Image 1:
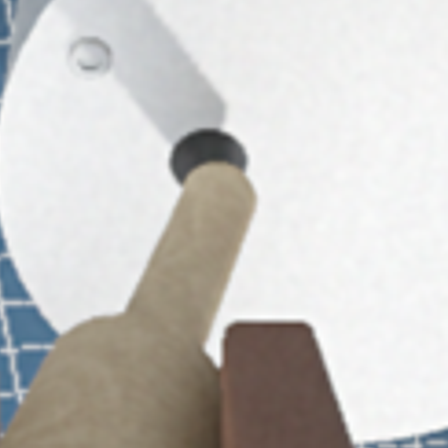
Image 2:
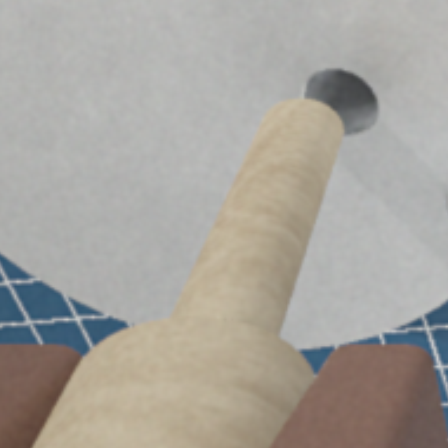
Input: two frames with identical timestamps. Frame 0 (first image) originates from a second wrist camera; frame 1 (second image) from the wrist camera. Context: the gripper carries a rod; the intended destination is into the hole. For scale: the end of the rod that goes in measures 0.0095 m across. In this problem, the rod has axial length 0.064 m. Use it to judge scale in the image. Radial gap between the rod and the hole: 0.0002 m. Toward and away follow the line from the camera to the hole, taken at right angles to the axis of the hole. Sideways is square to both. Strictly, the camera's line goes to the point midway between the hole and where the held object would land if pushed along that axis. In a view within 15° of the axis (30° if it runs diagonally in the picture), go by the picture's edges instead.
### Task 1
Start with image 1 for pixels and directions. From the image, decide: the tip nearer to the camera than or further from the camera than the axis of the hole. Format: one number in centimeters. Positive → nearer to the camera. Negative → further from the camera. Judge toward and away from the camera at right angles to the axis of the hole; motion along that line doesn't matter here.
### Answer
-0.02

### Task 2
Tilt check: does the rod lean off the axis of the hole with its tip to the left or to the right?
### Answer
right

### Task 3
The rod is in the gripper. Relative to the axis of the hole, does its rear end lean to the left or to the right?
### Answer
left

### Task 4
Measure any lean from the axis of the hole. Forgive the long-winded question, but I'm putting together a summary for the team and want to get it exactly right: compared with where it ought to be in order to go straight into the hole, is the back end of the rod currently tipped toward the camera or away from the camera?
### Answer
Toward

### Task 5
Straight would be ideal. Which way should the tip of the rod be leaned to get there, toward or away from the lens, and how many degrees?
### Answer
Toward the lens, 8°

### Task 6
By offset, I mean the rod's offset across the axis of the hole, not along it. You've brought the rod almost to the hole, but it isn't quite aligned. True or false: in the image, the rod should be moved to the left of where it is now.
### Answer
True

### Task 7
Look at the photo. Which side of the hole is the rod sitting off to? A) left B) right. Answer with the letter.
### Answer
B
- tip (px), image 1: [220, 197]
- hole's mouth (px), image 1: [208, 162]
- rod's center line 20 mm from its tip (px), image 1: [185, 279]
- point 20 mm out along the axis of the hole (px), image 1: [216, 257]
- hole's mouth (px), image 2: [340, 102]
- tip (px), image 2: [303, 129]
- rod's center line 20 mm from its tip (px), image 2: [263, 231]
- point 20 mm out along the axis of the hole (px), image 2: [259, 180]
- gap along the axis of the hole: 0.78 cm
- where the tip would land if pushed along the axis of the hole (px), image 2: [332, 102]
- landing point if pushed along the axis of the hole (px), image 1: [217, 163]
